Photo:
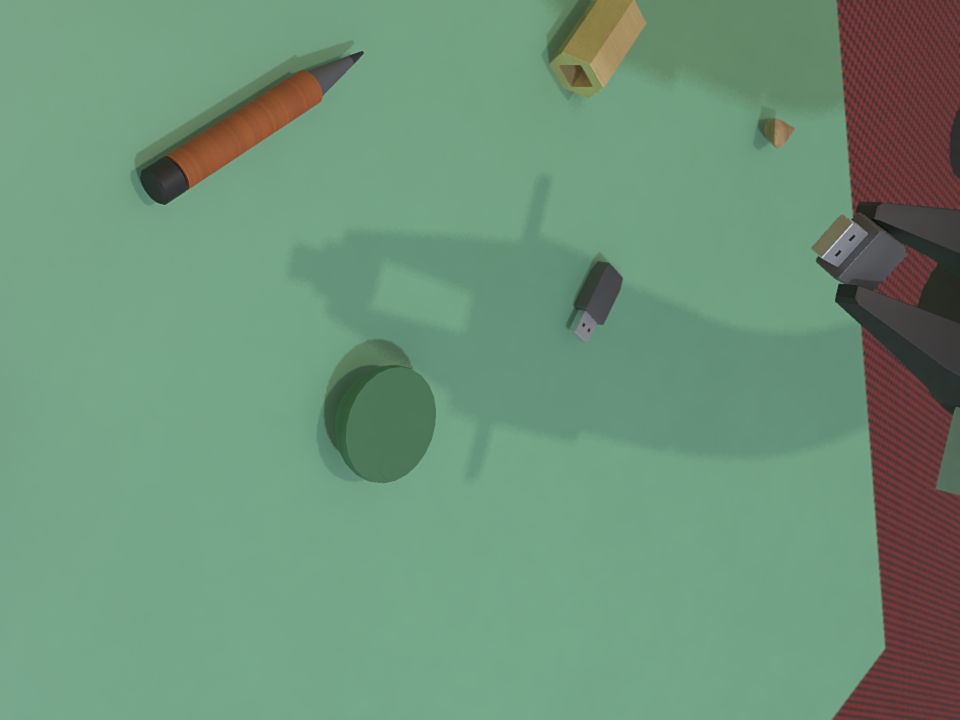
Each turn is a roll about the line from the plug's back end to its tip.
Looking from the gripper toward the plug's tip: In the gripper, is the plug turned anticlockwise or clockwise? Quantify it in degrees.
31.1° anticlockwise
